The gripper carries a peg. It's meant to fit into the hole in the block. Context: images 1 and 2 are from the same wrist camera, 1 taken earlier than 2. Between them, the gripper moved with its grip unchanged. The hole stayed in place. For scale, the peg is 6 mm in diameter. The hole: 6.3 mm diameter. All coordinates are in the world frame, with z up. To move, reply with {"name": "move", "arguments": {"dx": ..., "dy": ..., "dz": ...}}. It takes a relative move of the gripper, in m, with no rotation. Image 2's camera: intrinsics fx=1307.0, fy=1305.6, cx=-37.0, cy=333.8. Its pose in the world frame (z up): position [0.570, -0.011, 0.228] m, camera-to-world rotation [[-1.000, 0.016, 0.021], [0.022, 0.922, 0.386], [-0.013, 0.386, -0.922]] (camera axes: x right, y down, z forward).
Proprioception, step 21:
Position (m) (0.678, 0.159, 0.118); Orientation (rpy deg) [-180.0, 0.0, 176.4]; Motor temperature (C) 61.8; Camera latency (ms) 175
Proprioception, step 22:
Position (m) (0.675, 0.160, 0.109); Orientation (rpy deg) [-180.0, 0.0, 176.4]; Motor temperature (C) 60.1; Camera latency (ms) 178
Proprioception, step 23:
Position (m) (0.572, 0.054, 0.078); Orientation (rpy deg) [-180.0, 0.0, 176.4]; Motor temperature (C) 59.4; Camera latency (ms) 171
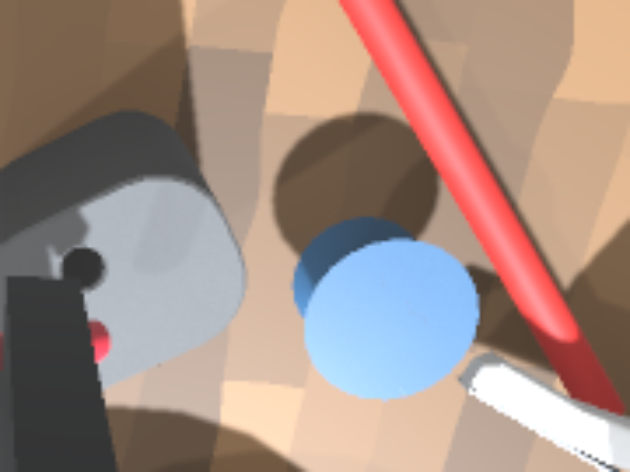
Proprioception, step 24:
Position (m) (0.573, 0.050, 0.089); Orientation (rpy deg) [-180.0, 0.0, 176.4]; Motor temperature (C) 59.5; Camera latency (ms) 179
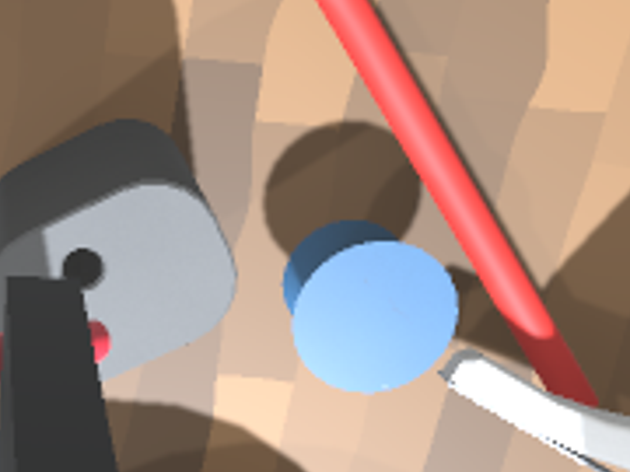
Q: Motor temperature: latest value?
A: 59.5 C
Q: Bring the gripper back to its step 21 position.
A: {"name": "move", "arguments": {"dx": 0.105, "dy": 0.109, "dz": 0.029}}
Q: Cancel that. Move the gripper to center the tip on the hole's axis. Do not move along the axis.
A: {"name": "move", "arguments": {"dx": -0.001, "dy": -0.002, "dz": 0.000}}
